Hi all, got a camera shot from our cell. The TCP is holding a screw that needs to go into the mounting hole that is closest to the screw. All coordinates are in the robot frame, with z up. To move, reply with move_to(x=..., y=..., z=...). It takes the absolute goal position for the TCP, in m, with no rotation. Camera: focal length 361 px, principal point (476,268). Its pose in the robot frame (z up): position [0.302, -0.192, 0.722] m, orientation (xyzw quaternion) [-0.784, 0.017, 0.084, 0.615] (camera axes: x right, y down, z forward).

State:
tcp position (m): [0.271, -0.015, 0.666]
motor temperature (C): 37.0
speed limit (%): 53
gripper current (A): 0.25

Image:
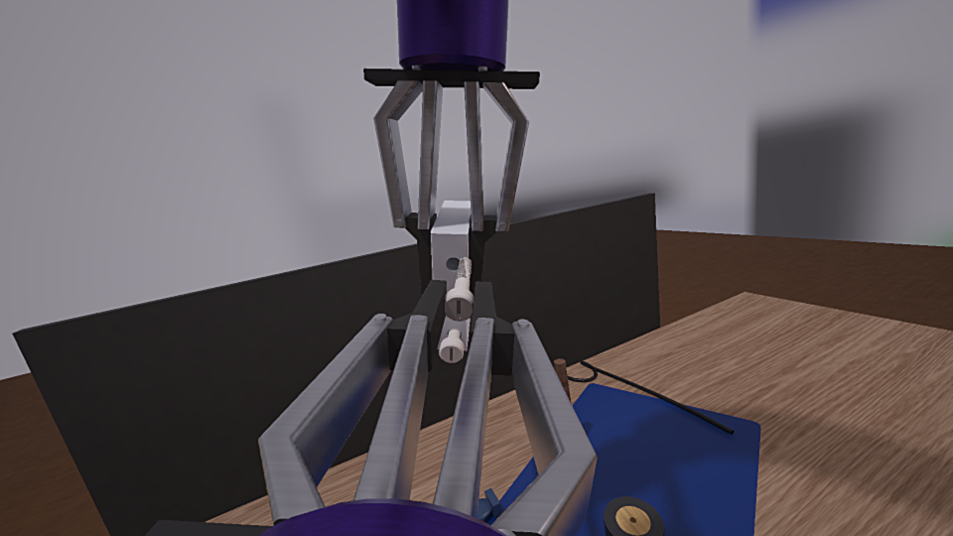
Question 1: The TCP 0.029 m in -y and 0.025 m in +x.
move_to(x=0.296, y=-0.044, z=0.666)

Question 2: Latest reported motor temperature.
37.0 C

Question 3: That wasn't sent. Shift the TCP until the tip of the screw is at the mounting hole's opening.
move_to(x=0.264, y=-0.015, z=0.666)
